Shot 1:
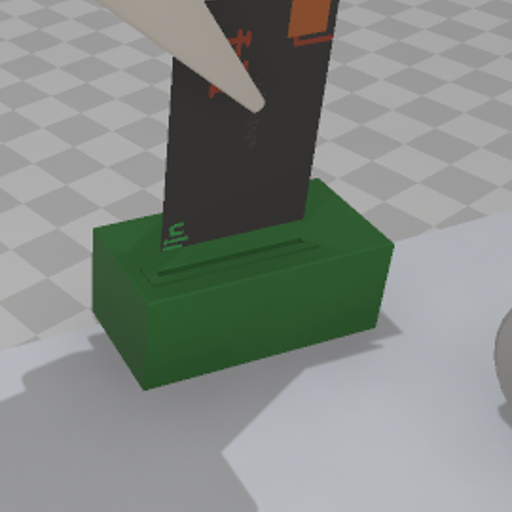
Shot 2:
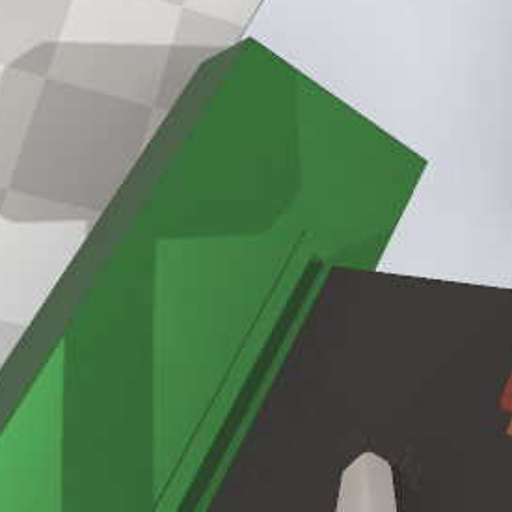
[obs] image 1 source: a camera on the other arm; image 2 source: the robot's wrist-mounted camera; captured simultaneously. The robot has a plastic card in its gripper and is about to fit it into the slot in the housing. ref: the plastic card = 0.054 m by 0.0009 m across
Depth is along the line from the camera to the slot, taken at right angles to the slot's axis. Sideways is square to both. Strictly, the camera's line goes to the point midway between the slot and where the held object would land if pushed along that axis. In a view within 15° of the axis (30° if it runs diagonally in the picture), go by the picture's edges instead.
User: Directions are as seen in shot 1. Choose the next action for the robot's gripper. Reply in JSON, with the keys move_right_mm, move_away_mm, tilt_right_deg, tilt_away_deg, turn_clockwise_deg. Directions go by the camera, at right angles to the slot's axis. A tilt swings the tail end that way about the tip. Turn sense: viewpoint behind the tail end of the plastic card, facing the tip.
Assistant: {"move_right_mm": 0.1, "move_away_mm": 0.0, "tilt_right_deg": 0, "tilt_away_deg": 0, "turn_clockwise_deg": 0}
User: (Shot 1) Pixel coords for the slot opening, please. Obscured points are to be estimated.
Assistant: [231, 256]
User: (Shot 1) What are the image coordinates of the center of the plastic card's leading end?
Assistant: [233, 234]
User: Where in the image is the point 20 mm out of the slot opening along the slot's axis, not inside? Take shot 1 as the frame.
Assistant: [236, 207]
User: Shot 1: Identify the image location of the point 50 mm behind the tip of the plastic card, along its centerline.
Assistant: [248, 102]
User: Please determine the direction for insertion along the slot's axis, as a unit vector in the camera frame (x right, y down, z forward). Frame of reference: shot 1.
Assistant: [0.03, 0.83, 0.56]
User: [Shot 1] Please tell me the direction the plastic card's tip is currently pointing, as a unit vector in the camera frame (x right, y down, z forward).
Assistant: [0.03, 0.82, 0.56]
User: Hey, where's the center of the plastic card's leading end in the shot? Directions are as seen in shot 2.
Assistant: [259, 411]
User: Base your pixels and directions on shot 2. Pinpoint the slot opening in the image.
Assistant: [244, 401]
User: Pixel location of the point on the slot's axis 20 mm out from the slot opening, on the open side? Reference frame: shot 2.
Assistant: [281, 423]
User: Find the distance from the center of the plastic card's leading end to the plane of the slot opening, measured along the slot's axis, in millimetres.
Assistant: 8.9 mm
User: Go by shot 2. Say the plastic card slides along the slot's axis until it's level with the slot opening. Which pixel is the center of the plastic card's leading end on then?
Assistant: [244, 401]
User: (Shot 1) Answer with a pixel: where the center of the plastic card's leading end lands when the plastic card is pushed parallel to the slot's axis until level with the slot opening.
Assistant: [230, 256]
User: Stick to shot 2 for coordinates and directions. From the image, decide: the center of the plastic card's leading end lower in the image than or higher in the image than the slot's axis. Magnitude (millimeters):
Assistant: lower, 0.1 mm
